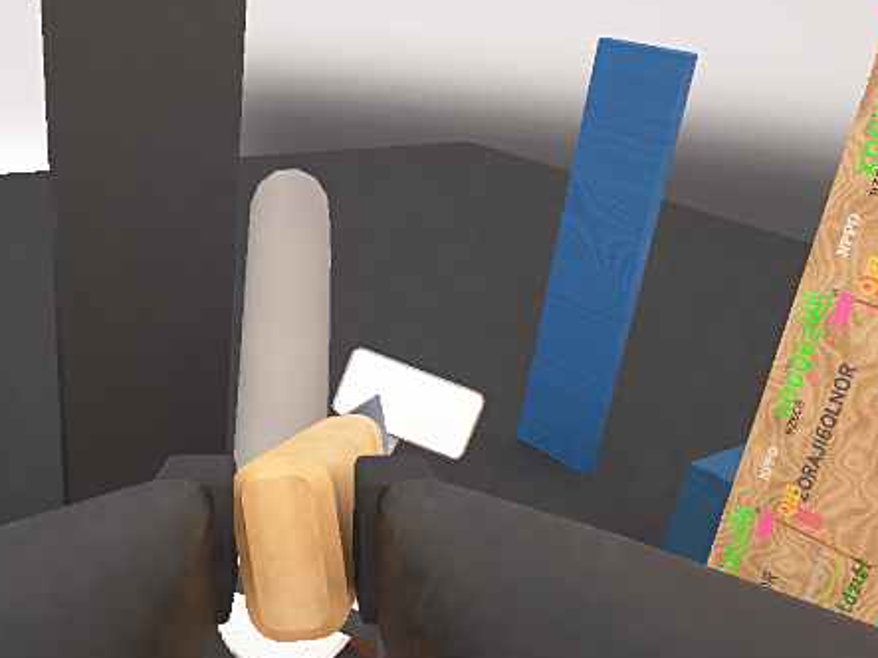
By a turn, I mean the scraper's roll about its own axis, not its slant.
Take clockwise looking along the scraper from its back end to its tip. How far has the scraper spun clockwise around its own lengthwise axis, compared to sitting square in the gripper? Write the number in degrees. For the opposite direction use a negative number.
-8.3

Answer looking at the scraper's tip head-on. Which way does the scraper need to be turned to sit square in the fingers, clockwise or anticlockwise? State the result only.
Anticlockwise
